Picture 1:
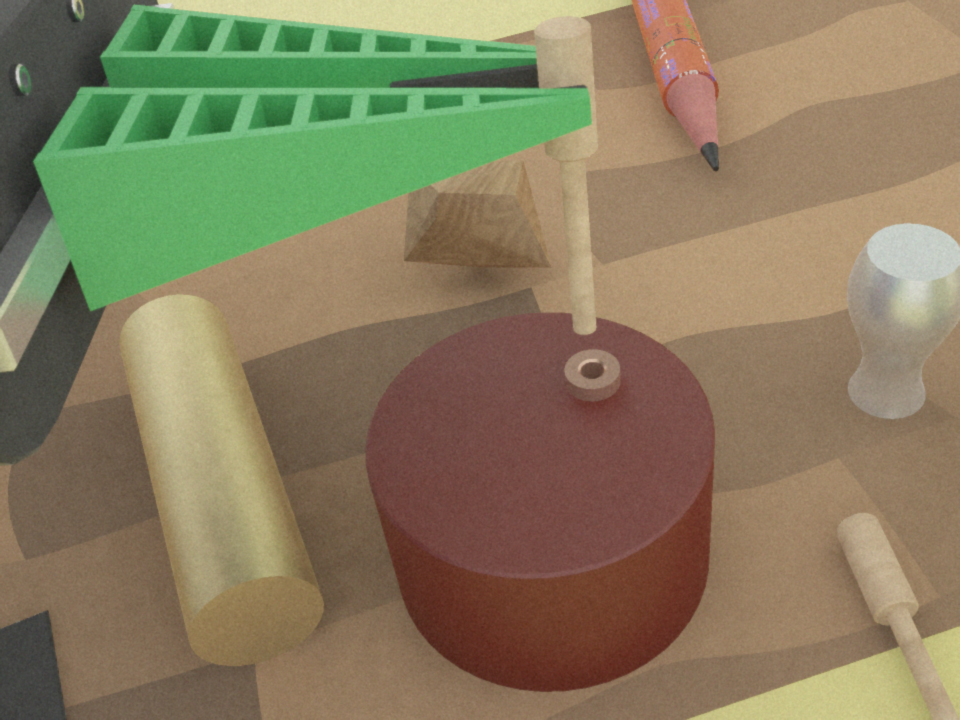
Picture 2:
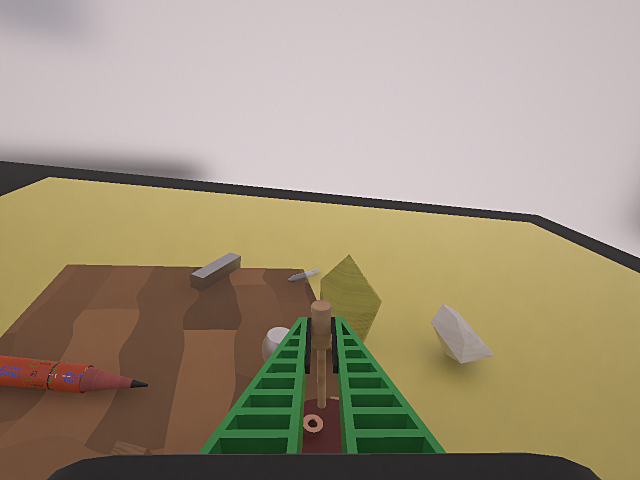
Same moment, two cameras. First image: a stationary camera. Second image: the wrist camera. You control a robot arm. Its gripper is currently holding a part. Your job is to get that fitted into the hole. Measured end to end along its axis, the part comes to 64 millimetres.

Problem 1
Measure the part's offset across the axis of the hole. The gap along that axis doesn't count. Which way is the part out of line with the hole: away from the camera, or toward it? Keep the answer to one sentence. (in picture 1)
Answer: It is out of line toward the camera.
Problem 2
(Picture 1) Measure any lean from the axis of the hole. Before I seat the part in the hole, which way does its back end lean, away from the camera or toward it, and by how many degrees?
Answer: Away from the camera, by 9 degrees.
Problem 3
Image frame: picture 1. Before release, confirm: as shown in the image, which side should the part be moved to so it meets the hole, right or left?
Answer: Right
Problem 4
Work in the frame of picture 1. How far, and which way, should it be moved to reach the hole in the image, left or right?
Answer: 1.0 mm right
